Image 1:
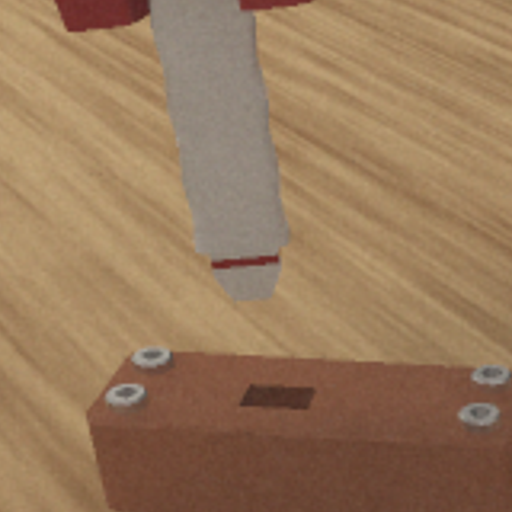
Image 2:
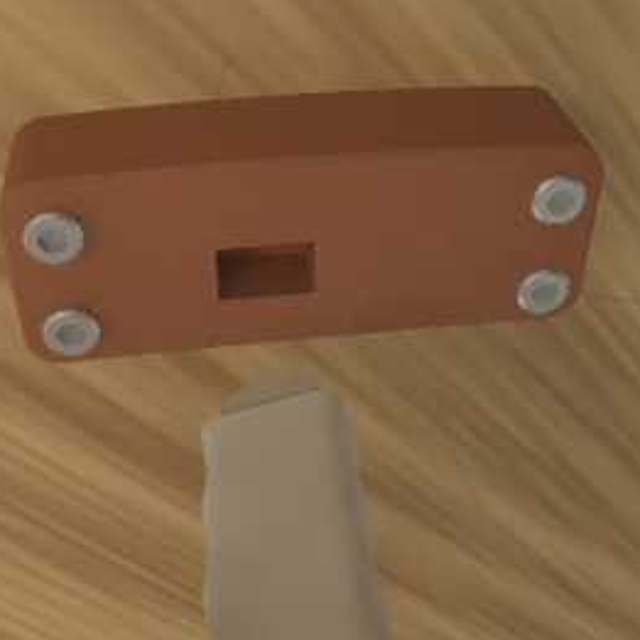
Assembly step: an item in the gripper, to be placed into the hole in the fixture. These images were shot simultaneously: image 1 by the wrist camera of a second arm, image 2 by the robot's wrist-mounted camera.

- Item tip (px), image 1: [253, 296]
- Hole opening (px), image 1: [278, 397]
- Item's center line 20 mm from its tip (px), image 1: [226, 147]
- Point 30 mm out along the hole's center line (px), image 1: [249, 194]
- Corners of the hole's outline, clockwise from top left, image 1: [250, 384], [317, 388], [307, 409], [238, 405]
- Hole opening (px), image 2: [266, 271]
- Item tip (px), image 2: [275, 388]
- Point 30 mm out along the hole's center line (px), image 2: [307, 483]
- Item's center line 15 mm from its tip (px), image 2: [286, 500]
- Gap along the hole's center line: 16 mm
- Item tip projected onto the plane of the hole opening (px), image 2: [256, 285]
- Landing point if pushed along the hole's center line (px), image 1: [268, 402]
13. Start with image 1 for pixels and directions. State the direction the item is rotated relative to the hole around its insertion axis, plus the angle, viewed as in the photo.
counterclockwise, 15°
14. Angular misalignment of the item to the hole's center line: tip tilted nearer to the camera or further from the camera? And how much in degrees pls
5° nearer
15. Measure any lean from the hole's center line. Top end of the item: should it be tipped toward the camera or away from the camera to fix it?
toward
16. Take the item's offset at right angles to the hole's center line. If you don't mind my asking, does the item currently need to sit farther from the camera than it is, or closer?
farther
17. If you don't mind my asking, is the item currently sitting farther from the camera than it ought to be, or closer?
closer
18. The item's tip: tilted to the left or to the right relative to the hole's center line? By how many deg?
2° right
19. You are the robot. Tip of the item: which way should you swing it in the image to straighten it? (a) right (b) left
b
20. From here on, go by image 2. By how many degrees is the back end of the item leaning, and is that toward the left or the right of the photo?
3°, toward the left.
